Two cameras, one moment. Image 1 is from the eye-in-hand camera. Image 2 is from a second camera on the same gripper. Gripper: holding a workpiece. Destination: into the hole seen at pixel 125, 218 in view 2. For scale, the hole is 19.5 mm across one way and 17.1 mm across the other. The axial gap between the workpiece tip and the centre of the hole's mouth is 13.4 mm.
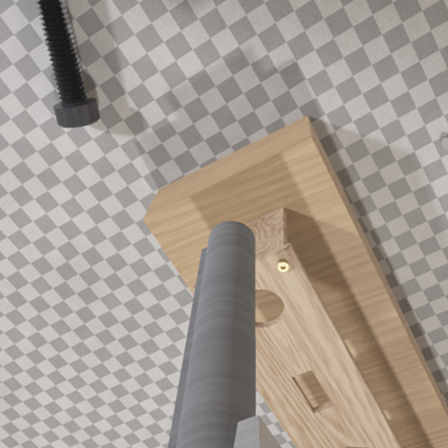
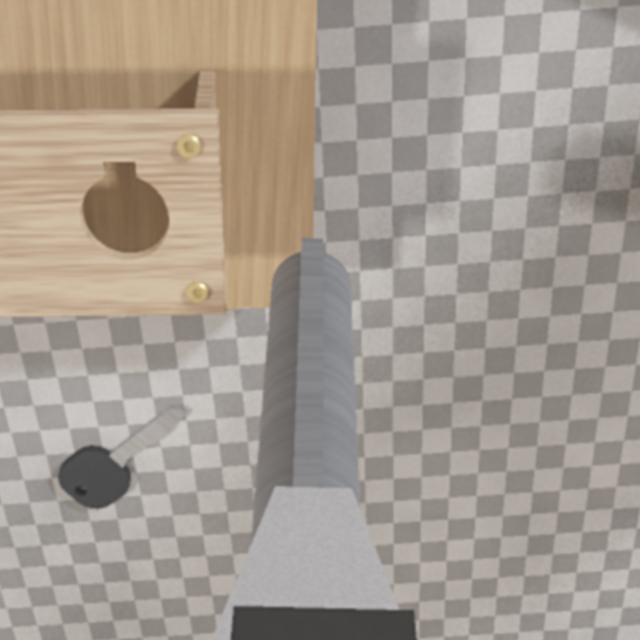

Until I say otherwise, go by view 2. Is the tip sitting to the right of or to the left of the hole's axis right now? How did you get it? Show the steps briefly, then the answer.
Tip at x=311, y=286, hole at x=125, y=218
Gap along the axis ≈ 13.4 mm
Pushed straight in, it lands at x=308, y=255
Its miss has a component of 185.6 px to the right
Scale that way ≈ 5.15 px/mm
Offset = 185.6 / 5.15 = 36.0 mm
Answer: right
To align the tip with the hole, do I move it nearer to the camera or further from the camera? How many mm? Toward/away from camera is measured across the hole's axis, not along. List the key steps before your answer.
View 2: tip at x=311, y=286, hole at x=125, y=218
View 1: tip at x=231, y=241, hole at x=261, y=308
Let g be the gap along the axis, d the offset away from view 2's camera, and s the offset to the right in view 2
s ≈ 36.0 mm
In view 2 it looks 2.2 mm out along the axis: 0.4 g + 0.9 d - 0.19 s = 2.2
In view 1 it looks -20.8 mm out along the axis: 0.57 g - 0.33 d - 0.75 s = -20.8
Solving: g = 13.3 mm, d = 4.1 mm
Answer: 4.1 mm nearer
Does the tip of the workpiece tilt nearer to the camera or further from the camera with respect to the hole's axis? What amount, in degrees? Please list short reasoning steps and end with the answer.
If it were straight, the workpiece would be seen about 26° from end-on
It's seen about 27° from end-on
Its rear end leans 27 - 26 = 1° further from the camera, so its tip points nearer to the camera
Answer: 1° nearer
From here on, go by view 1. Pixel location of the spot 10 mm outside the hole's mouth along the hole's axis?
x=260, y=325
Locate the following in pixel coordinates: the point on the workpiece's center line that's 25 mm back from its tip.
x=228, y=285
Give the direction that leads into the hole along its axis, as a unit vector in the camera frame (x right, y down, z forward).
[0.04, -0.45, 0.89]
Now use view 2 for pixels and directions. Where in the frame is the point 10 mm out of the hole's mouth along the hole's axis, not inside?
x=119, y=239
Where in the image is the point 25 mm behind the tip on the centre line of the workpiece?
x=309, y=355
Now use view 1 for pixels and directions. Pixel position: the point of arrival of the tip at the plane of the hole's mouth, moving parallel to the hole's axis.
x=235, y=222
